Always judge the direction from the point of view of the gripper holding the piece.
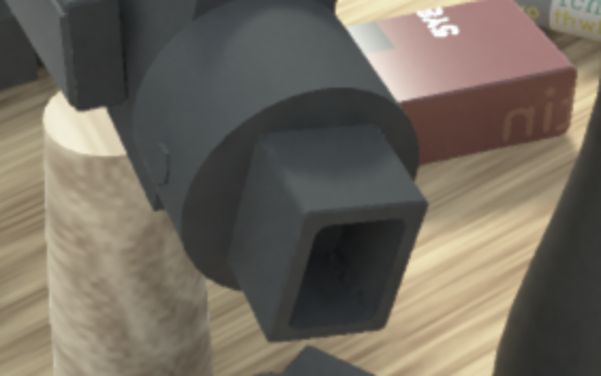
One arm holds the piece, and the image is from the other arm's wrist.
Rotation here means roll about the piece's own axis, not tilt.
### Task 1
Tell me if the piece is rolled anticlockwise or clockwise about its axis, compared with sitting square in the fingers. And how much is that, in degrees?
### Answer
11° anticlockwise

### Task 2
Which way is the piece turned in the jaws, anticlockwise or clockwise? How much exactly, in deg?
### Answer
11° anticlockwise
